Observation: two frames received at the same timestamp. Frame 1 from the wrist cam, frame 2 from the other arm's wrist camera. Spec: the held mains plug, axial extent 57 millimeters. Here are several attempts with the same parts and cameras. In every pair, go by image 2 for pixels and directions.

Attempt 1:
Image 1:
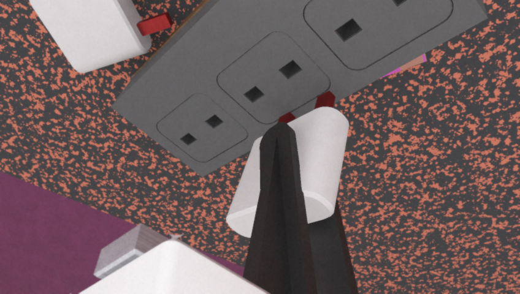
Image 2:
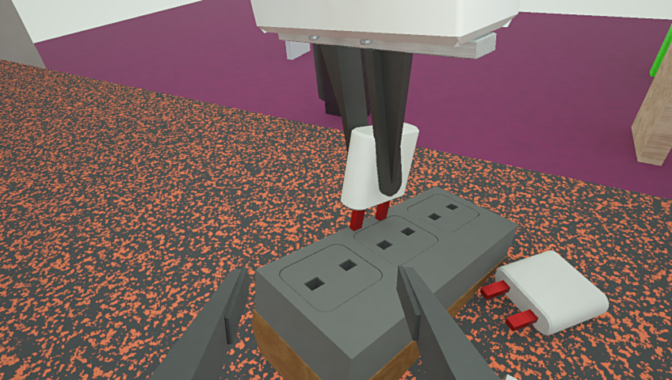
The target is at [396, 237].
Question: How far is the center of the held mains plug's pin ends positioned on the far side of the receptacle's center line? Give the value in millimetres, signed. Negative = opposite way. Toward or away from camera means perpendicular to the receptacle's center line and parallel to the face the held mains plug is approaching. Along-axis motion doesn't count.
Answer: 5.0
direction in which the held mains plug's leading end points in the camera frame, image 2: [-0.14, 0.90, 0.42]

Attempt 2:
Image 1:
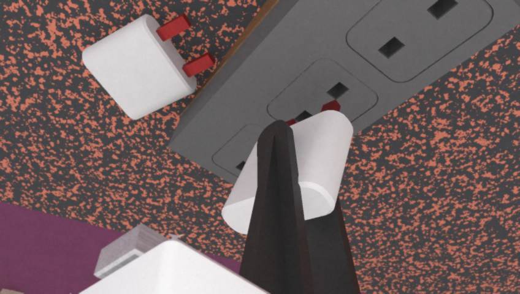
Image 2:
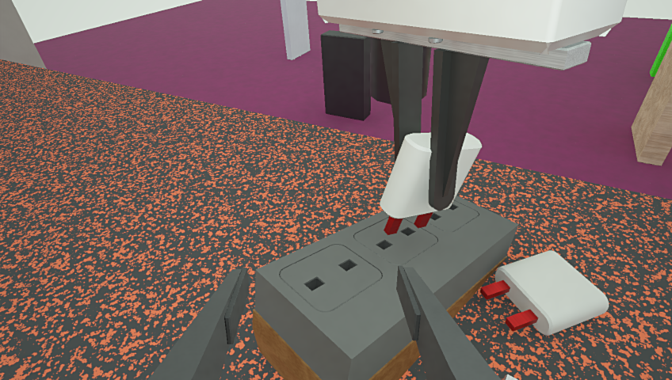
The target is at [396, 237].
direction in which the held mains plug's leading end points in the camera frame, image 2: [-0.23, 0.80, 0.55]

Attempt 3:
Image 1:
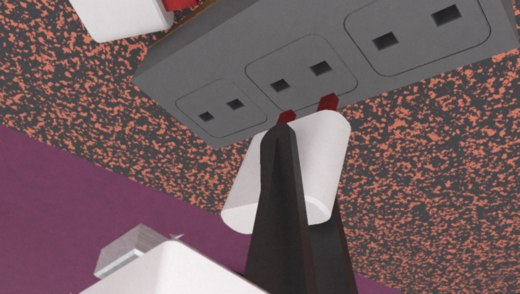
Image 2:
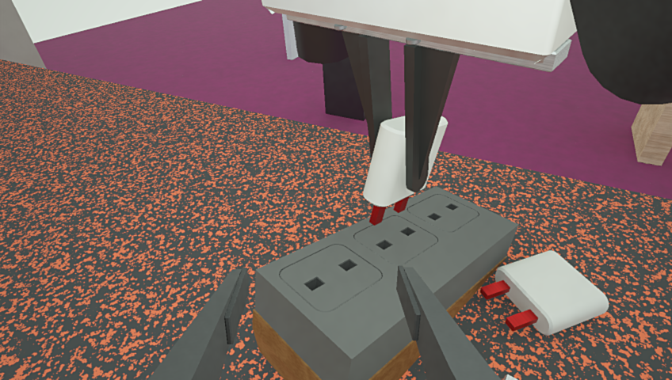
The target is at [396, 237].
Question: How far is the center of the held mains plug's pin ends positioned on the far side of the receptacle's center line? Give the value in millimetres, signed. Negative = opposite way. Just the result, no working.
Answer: 2.4
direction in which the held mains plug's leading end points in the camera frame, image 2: [-0.18, 0.84, 0.51]

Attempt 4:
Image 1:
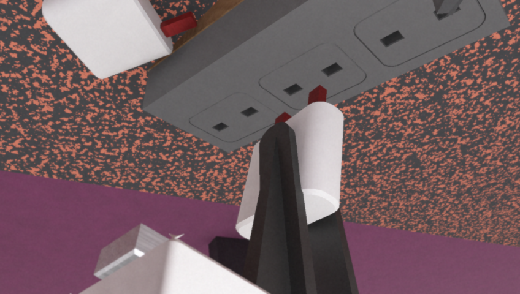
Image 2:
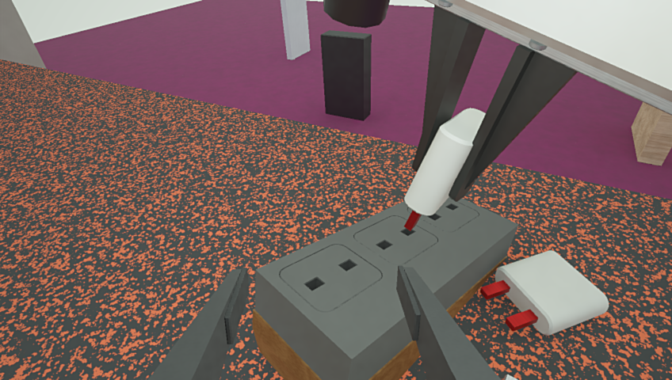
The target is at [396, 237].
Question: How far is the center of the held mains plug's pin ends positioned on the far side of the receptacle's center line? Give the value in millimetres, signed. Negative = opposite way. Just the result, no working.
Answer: -4.5
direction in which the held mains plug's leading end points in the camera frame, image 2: [-0.27, 0.76, 0.59]

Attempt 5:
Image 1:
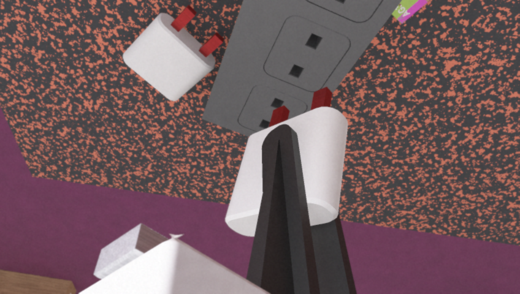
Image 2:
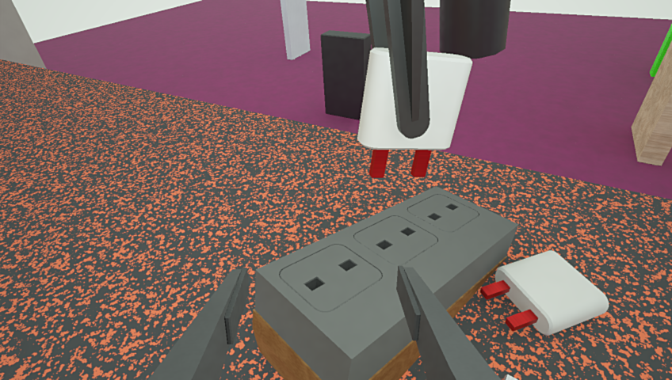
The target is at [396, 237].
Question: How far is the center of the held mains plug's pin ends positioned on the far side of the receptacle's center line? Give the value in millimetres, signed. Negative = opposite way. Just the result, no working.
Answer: -11.6
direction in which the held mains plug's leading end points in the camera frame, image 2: [-0.11, 0.88, 0.46]
